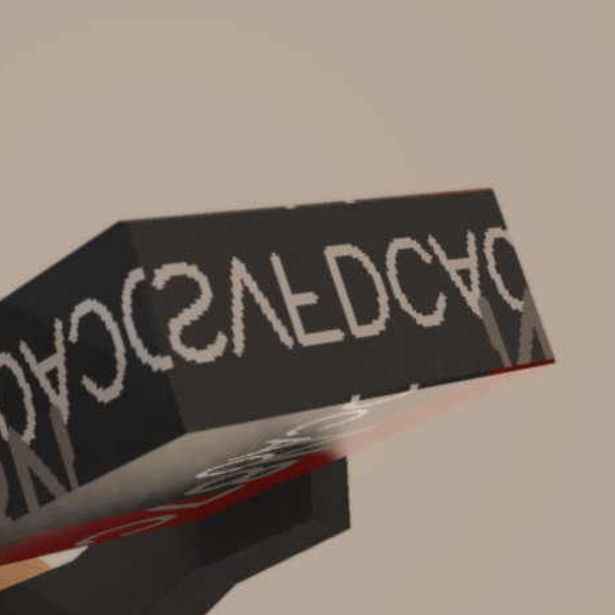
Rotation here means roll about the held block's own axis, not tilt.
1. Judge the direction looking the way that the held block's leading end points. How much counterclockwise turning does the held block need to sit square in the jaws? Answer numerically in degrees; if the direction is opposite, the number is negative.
22.2
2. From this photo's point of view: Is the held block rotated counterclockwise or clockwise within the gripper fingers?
counterclockwise
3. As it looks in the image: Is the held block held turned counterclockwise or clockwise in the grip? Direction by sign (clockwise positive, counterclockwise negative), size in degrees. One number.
-22.2
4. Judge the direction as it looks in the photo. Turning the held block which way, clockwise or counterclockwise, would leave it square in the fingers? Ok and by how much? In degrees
clockwise, 22.2 deg
